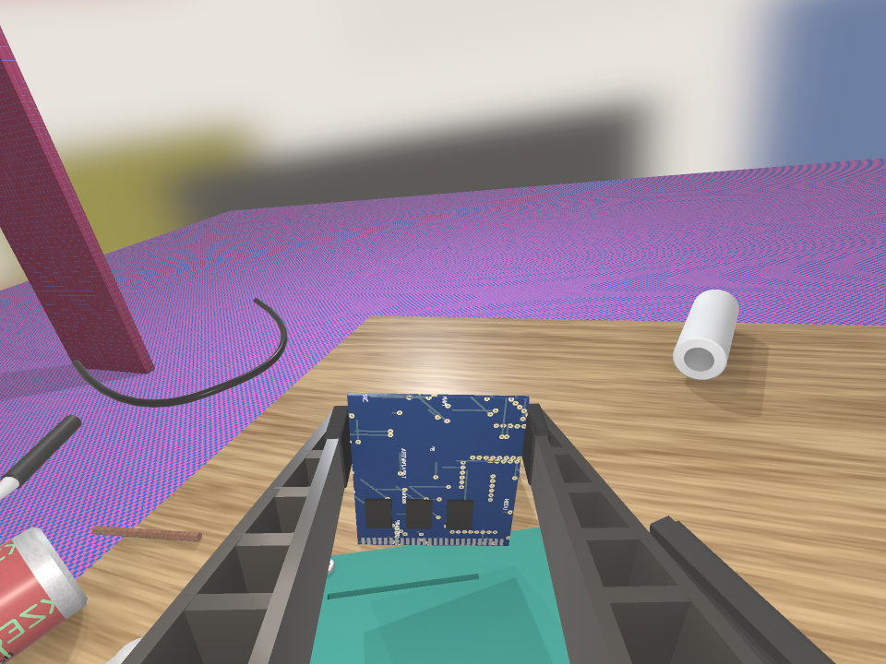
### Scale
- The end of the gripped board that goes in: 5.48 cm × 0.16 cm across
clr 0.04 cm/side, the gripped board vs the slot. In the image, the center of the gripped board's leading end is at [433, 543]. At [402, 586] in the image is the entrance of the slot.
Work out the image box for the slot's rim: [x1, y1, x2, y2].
[327, 573, 478, 599]
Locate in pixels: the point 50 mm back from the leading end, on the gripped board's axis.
[437, 437]
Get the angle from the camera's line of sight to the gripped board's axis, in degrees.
38 degrees
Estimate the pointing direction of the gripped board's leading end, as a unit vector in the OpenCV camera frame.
[-0.03, 0.88, 0.47]
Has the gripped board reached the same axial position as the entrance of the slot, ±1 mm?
No
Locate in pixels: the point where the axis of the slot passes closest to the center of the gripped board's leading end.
[397, 565]
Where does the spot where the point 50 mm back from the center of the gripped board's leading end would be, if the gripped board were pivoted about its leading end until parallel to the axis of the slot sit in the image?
[410, 433]
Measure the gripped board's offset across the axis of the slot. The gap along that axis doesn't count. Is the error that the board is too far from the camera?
Yes
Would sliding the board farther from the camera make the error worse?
Yes
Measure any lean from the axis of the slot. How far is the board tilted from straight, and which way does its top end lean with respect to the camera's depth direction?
5 degrees, top end toward the camera
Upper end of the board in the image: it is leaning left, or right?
right
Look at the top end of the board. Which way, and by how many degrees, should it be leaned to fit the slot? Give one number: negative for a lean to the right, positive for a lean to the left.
+9°
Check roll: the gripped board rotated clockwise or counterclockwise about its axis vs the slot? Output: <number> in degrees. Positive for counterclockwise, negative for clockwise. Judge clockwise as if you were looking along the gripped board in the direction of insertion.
-2
